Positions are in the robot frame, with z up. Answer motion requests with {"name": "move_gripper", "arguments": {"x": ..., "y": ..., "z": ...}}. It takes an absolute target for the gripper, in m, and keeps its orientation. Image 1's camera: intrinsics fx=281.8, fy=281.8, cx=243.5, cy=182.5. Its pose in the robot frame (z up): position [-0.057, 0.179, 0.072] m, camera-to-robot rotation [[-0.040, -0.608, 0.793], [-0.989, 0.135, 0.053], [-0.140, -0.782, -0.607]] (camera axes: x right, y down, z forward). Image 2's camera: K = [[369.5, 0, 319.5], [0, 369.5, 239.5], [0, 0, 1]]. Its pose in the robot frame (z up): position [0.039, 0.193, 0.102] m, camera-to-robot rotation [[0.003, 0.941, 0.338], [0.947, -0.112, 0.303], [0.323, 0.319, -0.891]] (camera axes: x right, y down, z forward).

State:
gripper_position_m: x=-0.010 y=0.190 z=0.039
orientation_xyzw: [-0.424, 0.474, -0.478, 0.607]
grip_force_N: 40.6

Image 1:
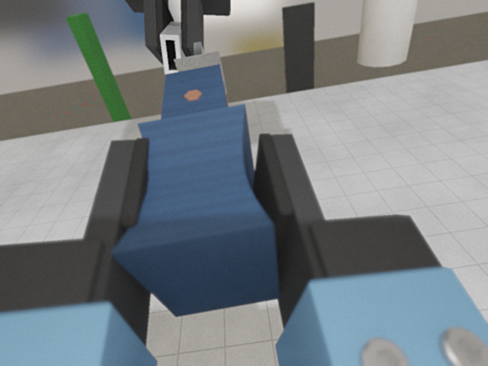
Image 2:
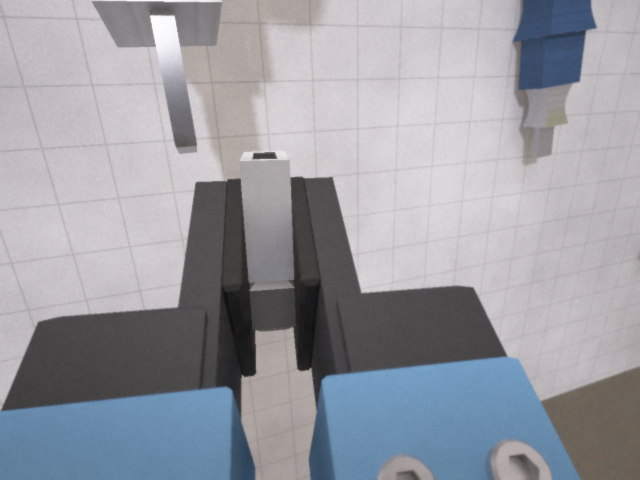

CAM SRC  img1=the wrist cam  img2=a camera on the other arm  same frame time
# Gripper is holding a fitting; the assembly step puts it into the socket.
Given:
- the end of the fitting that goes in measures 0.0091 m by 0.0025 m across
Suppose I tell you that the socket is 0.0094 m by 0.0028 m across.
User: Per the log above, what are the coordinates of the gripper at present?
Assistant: x=-0.010 y=0.190 z=0.039
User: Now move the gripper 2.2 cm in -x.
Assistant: {"name": "move_gripper", "arguments": {"x": -0.032, "y": 0.190, "z": 0.039}}
